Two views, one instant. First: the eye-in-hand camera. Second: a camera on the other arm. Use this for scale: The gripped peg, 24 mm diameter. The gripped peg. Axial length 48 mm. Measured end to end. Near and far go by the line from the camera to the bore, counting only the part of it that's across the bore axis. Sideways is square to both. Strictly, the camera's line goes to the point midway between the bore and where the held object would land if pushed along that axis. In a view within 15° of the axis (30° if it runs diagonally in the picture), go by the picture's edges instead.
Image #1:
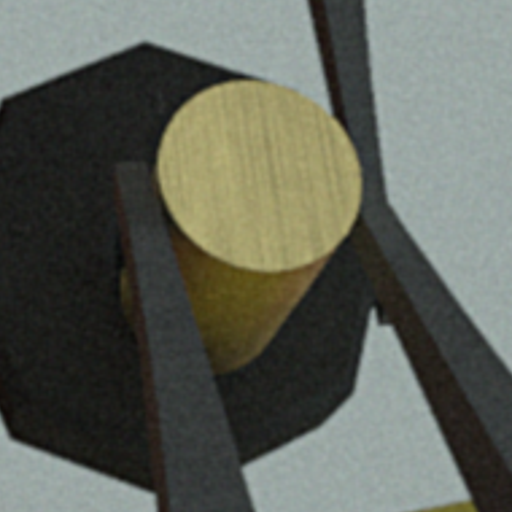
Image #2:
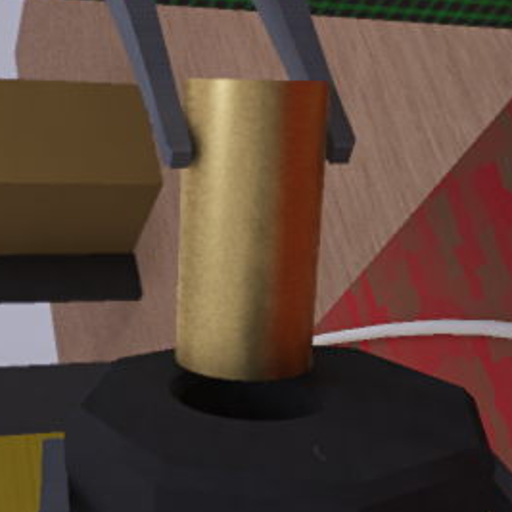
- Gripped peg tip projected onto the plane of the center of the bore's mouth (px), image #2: (242, 375)
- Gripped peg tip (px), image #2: (243, 359)
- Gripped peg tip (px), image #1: (199, 293)
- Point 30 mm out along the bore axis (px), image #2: (259, 215)
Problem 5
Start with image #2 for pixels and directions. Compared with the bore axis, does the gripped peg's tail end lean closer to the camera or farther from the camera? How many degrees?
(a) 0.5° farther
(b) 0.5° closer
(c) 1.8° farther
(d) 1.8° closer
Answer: c
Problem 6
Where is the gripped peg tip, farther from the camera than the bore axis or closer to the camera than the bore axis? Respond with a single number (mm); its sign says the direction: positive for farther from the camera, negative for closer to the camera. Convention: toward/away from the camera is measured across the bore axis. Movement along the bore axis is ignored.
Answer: 7
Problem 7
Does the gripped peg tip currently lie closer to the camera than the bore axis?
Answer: No
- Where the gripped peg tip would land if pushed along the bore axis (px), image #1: (196, 300)
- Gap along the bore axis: 3 mm
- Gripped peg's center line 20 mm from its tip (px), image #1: (221, 250)
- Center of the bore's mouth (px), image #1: (193, 255)
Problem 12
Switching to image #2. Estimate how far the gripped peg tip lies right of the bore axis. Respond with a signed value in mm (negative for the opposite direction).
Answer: -2
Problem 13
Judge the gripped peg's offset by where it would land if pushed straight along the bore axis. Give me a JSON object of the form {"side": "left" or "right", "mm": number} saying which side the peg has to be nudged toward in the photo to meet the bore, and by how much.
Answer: {"side": "right", "mm": 2}
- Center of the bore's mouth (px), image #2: (251, 389)
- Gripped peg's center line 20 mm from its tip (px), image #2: (248, 248)
